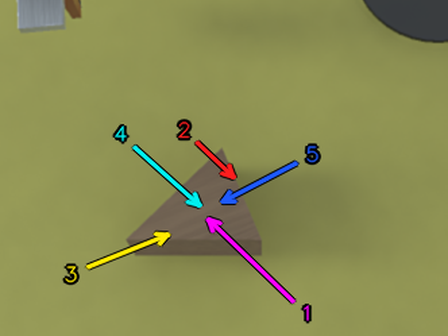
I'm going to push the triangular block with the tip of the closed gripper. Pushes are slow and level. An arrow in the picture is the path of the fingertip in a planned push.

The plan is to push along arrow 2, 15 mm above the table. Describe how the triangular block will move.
It slides, and turns clockwise by about 30° (seen from above).
